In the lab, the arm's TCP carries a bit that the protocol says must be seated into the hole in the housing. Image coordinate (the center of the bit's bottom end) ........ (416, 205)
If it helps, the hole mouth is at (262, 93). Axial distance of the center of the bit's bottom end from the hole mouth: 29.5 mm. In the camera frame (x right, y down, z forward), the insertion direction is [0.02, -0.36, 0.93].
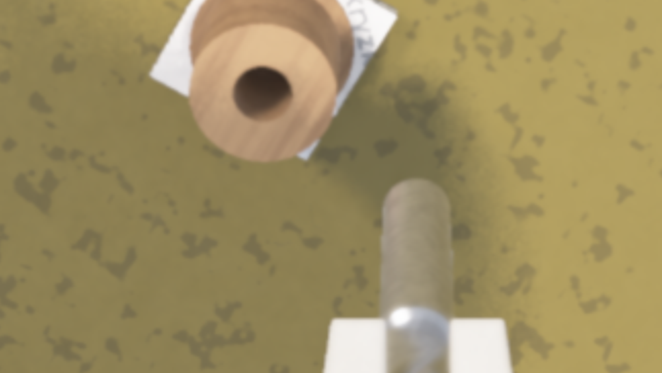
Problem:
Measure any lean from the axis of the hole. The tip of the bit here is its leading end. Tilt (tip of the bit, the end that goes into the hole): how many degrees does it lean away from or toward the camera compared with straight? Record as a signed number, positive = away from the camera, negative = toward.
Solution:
-3°

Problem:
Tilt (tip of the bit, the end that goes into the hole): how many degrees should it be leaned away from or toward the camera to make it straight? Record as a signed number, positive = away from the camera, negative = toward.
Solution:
3°
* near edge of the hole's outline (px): (264, 65)
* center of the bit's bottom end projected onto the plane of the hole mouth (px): (414, 110)
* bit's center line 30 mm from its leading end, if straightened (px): (420, 332)
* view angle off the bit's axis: 28°
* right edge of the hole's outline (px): (292, 96)
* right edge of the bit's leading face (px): (442, 207)
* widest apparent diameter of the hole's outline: 60 px
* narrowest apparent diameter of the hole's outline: 56 px
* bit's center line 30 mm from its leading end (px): (417, 345)
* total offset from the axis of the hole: 20.4 mm
